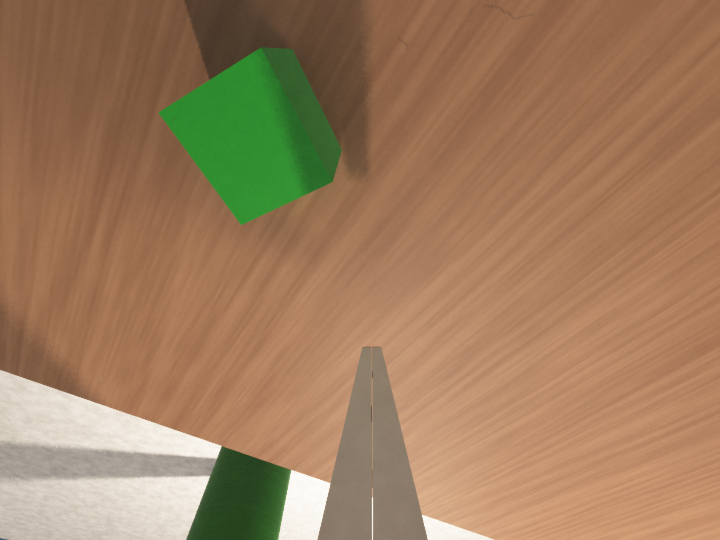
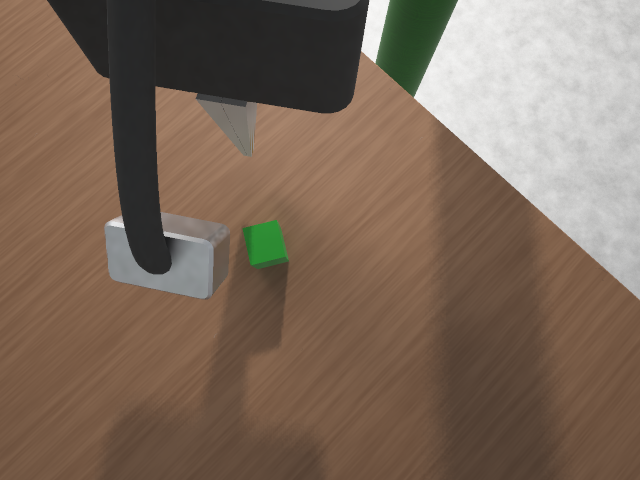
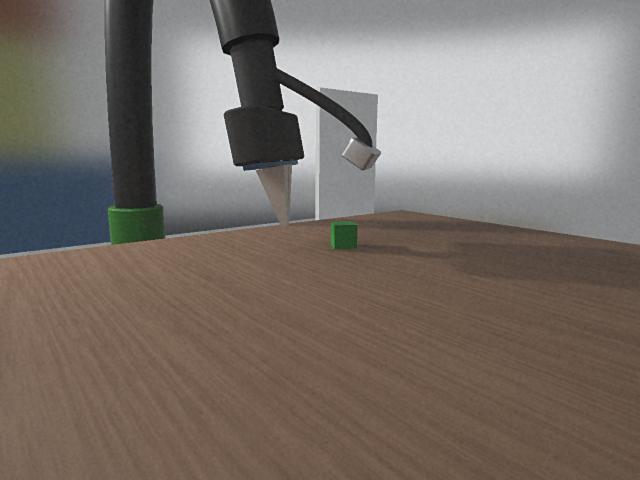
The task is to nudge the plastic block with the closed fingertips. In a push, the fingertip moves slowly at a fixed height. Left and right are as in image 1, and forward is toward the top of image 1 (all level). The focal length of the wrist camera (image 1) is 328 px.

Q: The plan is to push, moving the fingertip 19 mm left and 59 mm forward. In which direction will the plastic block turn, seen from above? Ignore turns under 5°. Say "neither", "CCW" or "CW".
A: CCW

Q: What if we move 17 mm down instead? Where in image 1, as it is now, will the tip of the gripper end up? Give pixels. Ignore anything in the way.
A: (371, 316)

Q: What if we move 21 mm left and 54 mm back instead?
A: (321, 436)

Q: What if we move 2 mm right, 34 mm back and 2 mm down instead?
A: (376, 406)

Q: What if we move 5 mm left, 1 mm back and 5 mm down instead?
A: (358, 341)
